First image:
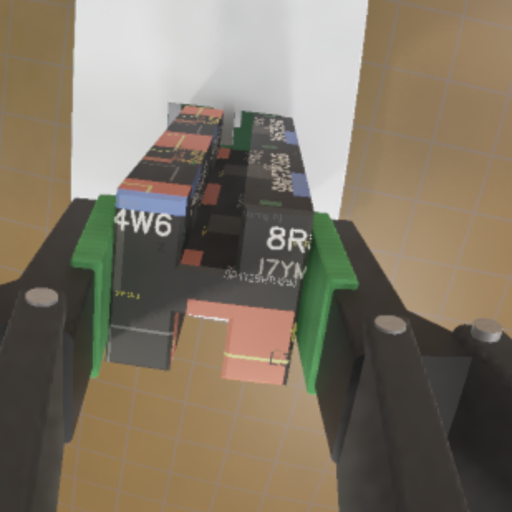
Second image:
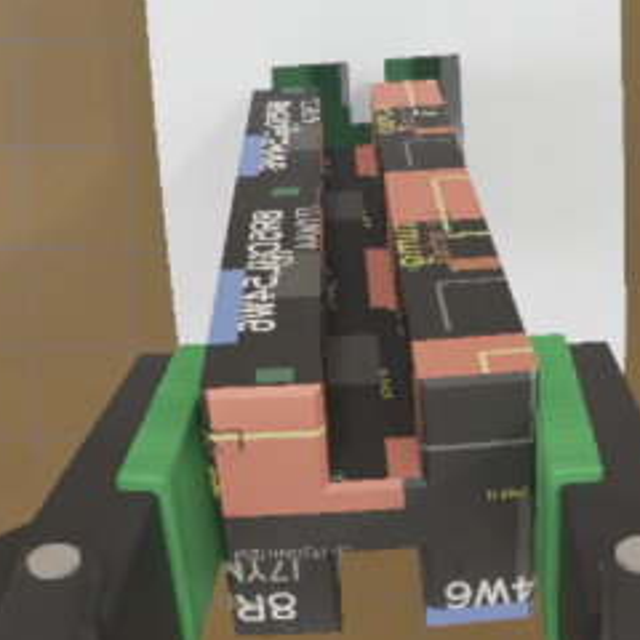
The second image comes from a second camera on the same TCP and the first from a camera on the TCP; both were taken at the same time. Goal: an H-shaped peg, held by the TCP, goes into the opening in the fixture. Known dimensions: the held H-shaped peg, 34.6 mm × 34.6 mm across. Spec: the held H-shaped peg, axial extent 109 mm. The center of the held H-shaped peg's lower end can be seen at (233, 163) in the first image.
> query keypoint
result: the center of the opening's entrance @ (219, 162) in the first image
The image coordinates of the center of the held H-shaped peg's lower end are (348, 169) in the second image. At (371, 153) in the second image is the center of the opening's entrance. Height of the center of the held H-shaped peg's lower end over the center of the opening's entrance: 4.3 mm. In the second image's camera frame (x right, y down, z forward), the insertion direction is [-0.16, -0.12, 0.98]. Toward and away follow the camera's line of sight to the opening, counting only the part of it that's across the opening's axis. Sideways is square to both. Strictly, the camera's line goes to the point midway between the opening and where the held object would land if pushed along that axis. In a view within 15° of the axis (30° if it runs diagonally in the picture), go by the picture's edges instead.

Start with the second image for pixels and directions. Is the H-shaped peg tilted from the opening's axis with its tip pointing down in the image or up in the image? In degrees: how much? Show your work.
Tip at (348, 169)
50 mm back along its center line: (357, 282)
If it were straight, that would be at (379, 241)
The difference has a component of 40.5 px down in the image
At about 6.23 px/mm, that's 40.5 / 6.23 = 6.5 mm
Its tail end leans asin(6.5 / 50) = 7° that way, so its tip points up in the image
So: 7° up

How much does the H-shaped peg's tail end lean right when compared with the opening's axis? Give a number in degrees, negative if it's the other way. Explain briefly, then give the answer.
Tip at (348, 169)
50 mm back along its center line: (357, 282)
If it were straight, that would be at (379, 241)
The difference has a component of 21.8 px left
At about 6.53 px/mm, that's 21.8 / 6.53 = 3.3 mm
Its tail end leans asin(3.3 / 50) = 4° that way, so its tip points right
So: -4

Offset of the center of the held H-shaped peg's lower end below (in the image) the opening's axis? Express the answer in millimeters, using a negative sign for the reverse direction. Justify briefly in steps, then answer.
Tip at (348, 169), opening at (371, 153)
Gap along the axis ≈ 4.3 mm
Pushed straight in, it lands at (346, 164)
Its miss has a component of 10.1 px down in the image
Scale that way ≈ 4.94 px/mm
Offset = 10.1 / 4.94 = 2.0 mm
So: 2.0

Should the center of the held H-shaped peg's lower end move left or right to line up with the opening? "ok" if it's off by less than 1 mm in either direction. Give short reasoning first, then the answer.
Tip at (348, 169), opening at (371, 153)
Gap along the axis ≈ 4.3 mm
Pushed straight in, it lands at (346, 164)
Its miss has a component of 24.9 px left
Scale that way ≈ 5.03 px/mm
Offset = 24.9 / 5.03 = 5.0 mm
So: Right
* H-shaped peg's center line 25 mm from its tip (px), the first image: (229, 181)
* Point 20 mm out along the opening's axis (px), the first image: (210, 183)
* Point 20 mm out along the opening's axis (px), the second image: (383, 176)
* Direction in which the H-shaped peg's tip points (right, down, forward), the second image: [-0.09, -0.25, 0.96]
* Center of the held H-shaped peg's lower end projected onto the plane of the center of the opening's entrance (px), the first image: (235, 159)
